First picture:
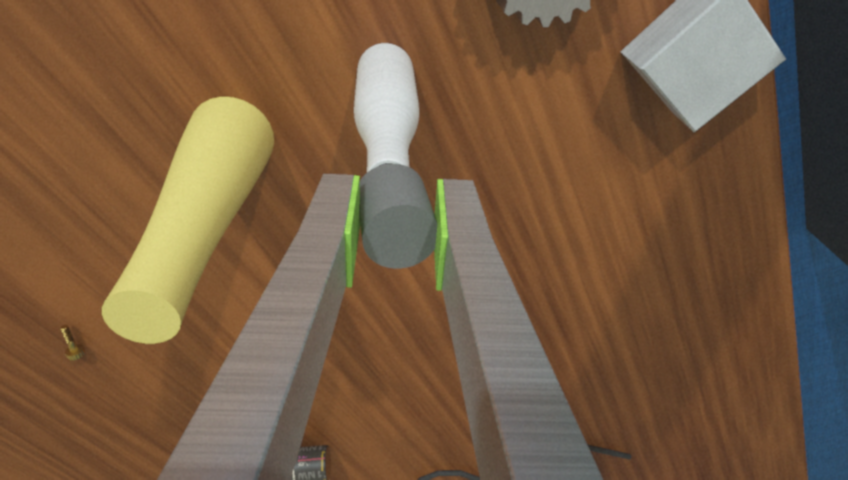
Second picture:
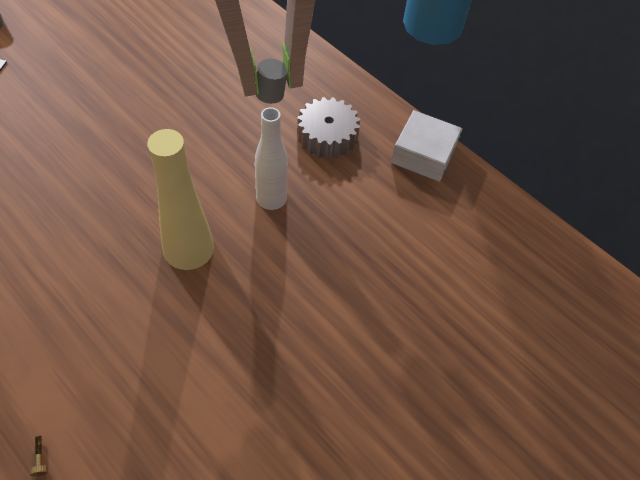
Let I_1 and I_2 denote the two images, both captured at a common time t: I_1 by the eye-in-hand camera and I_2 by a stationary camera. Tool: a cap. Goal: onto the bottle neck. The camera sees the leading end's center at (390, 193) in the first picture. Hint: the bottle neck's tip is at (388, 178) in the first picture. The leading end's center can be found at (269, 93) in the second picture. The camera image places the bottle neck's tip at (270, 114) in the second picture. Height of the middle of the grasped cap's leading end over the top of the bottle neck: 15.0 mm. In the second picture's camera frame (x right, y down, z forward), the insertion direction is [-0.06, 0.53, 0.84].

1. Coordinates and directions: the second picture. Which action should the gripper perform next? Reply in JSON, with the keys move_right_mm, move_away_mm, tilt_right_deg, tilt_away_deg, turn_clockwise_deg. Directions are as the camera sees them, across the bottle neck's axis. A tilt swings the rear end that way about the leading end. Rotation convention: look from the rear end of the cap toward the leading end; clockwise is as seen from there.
{"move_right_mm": 0.6, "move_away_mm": -3.9, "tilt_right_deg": -6, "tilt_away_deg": -2, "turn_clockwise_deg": 0}
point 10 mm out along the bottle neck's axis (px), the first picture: (389, 196)
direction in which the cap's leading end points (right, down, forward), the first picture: [-0.17, -0.58, 0.80]
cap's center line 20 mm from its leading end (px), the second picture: (272, 69)
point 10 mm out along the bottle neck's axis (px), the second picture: (270, 103)
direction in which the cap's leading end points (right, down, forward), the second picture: [-0.16, 0.56, 0.81]
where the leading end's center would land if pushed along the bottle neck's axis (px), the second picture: (269, 109)
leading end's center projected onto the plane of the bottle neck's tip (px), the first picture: (389, 166)
